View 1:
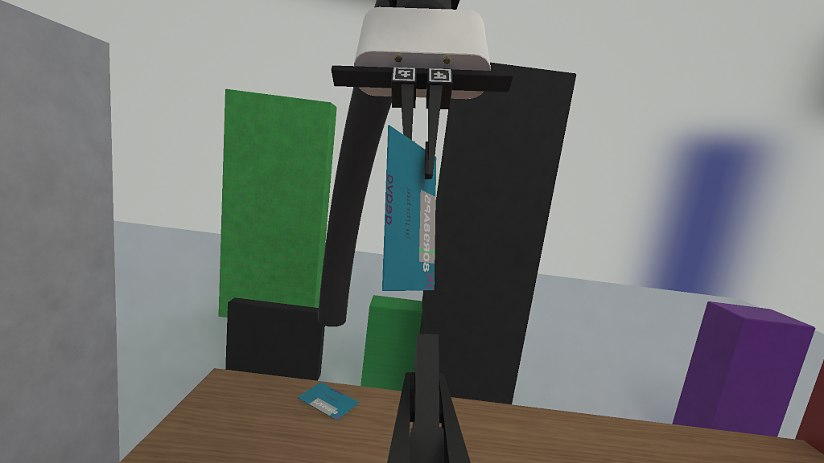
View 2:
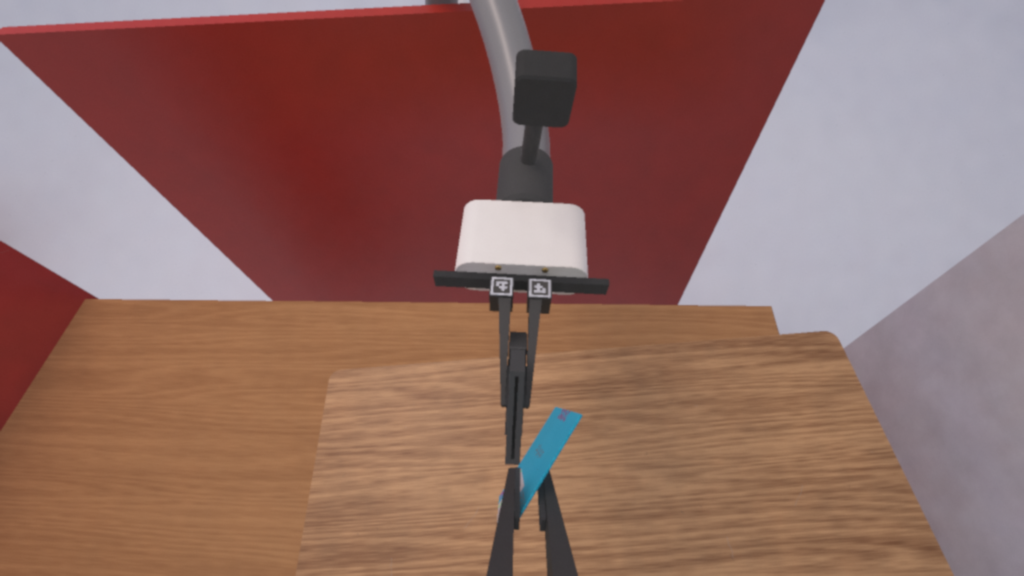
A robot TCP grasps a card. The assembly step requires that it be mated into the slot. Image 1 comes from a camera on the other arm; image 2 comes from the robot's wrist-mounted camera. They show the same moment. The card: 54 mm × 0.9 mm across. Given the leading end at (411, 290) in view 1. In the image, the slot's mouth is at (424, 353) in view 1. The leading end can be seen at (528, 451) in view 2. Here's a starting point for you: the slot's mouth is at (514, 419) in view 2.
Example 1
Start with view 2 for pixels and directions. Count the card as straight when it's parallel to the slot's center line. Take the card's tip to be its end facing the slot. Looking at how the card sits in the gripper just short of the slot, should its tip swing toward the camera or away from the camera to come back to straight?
Its tip should swing 26° toward the camera.

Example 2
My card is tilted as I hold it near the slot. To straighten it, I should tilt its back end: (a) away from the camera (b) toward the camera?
a

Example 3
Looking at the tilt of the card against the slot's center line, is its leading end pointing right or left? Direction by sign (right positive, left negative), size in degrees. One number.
-2

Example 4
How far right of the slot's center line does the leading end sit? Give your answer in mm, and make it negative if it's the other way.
7.9

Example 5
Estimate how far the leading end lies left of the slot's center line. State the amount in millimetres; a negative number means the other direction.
-7.9

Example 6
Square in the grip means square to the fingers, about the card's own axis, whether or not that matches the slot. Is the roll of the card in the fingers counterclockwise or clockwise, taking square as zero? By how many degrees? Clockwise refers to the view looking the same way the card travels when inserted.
clockwise, 31 degrees

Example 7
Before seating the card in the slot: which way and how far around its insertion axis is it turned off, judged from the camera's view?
clockwise 31°

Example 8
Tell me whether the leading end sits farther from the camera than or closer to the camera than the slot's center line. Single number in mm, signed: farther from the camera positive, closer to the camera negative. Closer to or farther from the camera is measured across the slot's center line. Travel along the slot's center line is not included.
-0.2

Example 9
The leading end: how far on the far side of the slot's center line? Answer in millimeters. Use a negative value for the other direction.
-0.2

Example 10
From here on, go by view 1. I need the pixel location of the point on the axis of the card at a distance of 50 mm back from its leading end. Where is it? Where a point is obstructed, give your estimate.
(413, 202)

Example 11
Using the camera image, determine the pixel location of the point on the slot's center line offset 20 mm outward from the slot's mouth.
(425, 315)

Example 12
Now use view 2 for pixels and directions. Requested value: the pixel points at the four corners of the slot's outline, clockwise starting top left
(515, 377), (518, 377), (514, 459), (511, 459)

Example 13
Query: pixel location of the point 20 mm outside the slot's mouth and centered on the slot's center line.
(514, 437)

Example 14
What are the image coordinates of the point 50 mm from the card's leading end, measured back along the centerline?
(534, 466)

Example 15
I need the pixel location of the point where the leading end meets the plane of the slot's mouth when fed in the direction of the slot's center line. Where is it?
(527, 418)

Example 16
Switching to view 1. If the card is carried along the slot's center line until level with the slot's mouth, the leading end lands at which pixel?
(408, 352)

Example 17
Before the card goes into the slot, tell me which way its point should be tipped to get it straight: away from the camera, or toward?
Toward

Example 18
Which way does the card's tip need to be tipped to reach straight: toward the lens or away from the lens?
Toward the lens, by 26°.
